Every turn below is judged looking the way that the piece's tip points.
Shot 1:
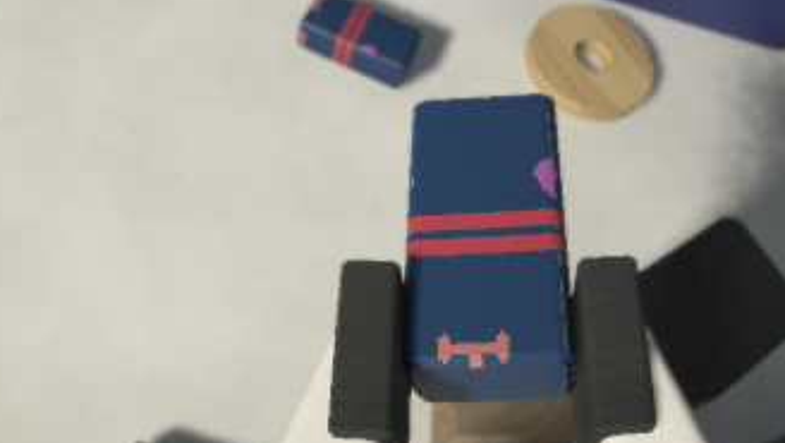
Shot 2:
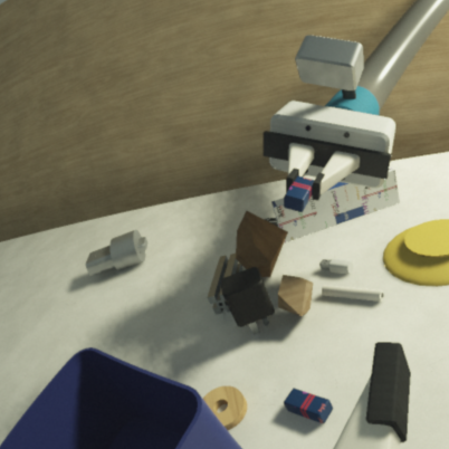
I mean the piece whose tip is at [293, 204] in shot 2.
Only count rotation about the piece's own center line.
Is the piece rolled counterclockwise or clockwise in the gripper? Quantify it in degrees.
4° counterclockwise
